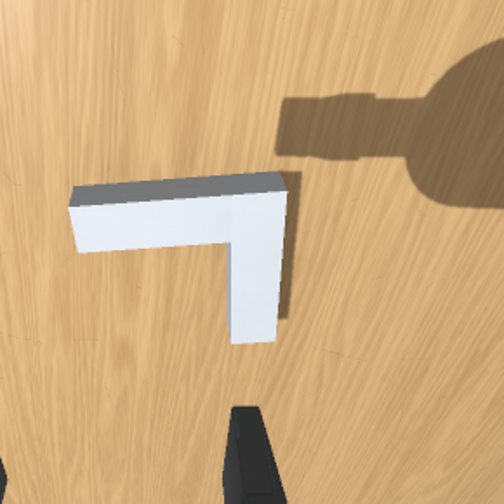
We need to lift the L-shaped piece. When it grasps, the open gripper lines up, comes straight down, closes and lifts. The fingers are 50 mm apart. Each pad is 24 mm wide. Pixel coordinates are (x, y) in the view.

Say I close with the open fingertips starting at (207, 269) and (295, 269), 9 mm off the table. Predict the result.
It's held firmly, and lifts cleanly.
